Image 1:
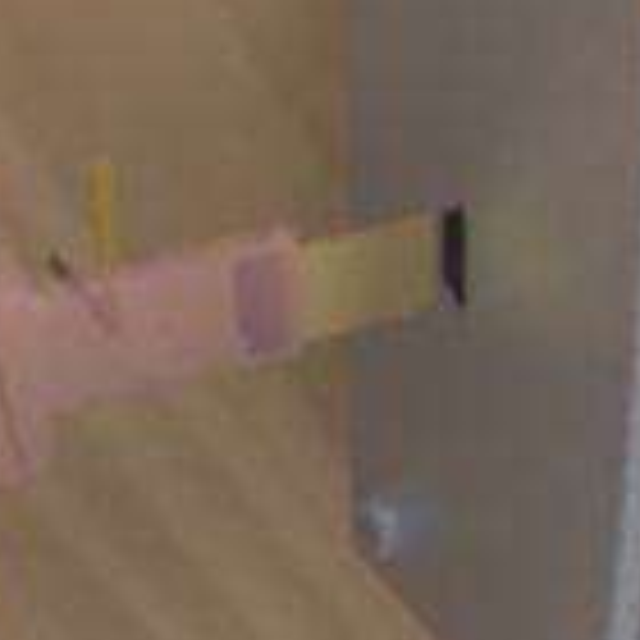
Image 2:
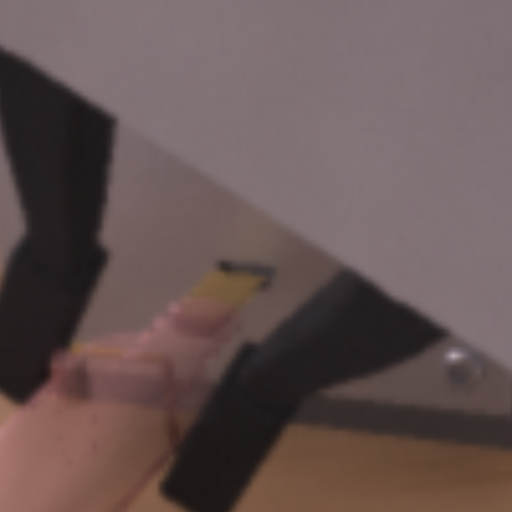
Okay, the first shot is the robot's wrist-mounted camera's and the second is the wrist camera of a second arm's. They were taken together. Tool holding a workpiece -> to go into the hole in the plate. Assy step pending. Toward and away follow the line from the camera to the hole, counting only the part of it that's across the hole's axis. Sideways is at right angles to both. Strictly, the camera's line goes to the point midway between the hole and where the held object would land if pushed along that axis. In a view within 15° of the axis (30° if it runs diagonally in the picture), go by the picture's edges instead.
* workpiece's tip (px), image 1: (425, 255)
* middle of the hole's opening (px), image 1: (453, 253)
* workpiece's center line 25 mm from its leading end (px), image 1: (64, 344)
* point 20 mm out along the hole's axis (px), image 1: (173, 324)
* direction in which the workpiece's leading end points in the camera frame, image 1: [0.95, -0.25, 0.20]
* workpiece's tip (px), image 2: (237, 283)
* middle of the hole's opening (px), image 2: (247, 276)
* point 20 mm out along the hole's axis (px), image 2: (183, 345)
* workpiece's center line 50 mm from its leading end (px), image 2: (55, 477)
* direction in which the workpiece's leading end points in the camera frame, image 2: [0.38, -0.53, 0.76]
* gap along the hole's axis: 2.1 mm
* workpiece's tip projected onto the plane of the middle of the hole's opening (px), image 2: (244, 276)
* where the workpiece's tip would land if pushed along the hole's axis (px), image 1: (453, 247)
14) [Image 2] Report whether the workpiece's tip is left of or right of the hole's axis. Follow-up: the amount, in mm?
left, 0.3 mm
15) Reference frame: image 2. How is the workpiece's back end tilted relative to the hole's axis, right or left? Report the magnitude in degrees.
0 degrees
